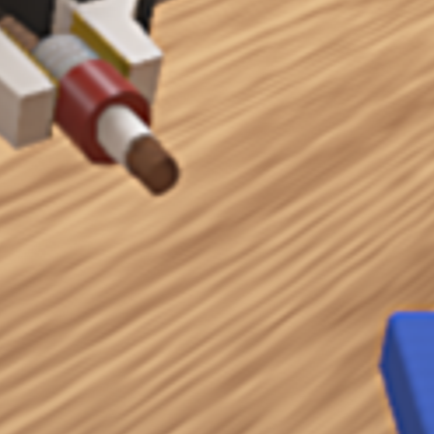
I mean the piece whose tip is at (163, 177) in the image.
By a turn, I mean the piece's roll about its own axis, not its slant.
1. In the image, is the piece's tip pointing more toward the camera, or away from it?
toward
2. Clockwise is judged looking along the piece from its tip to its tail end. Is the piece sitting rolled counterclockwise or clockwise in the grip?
counterclockwise
